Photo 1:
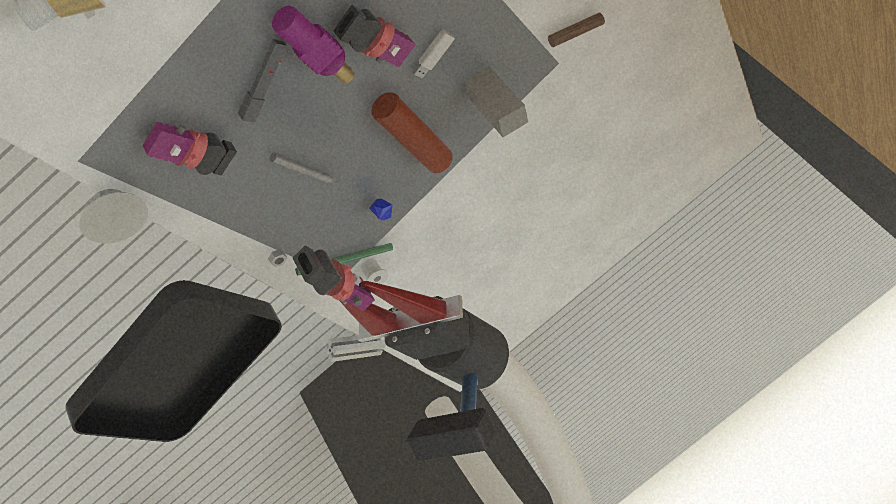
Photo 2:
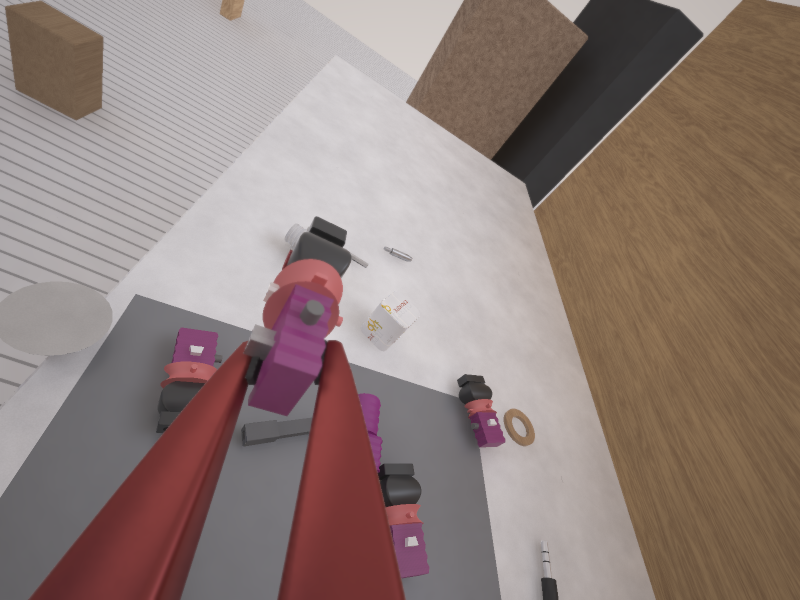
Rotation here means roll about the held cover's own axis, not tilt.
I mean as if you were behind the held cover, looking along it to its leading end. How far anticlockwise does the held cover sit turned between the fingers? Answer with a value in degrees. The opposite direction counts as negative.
-31
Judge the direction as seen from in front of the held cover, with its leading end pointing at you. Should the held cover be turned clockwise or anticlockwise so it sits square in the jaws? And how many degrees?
clockwise, 31°
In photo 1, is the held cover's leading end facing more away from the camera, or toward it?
toward
